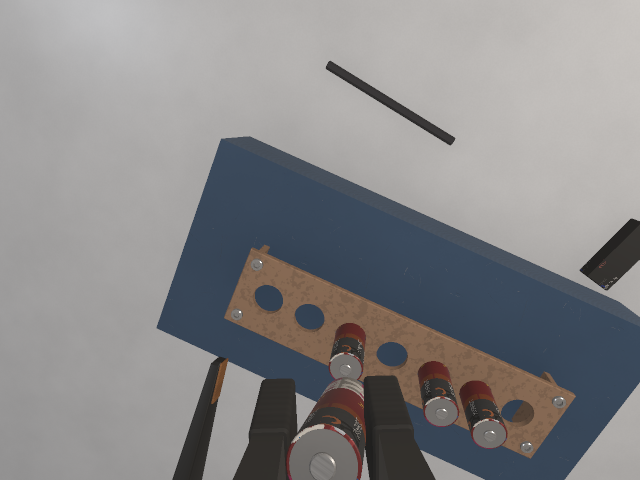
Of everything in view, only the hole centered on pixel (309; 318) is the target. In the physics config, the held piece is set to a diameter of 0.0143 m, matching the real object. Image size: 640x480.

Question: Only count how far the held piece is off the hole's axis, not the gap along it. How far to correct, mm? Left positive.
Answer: 20.8 mm
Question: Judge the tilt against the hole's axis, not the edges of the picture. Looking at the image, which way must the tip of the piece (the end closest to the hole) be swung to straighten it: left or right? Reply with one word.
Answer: left
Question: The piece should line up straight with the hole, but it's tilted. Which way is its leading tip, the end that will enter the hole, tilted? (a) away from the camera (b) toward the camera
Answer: a
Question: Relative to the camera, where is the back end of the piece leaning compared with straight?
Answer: Toward the camera
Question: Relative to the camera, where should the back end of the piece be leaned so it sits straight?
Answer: Away from the camera
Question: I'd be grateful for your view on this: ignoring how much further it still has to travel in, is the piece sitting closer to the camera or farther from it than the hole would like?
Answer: closer
